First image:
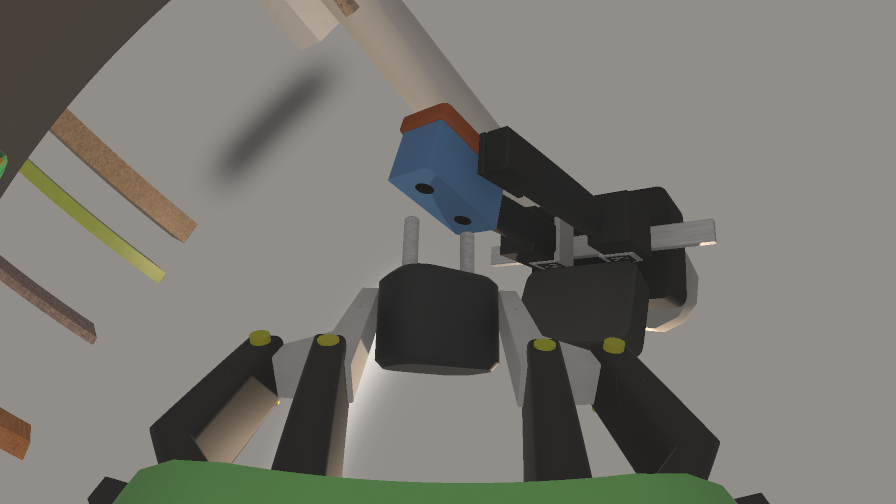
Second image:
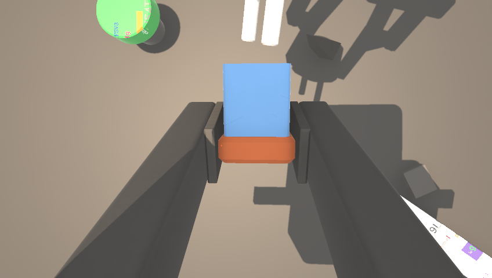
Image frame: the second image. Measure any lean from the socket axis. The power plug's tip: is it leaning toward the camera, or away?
away
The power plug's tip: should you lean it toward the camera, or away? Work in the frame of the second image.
toward
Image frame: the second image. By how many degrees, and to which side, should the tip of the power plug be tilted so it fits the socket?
7° to the right
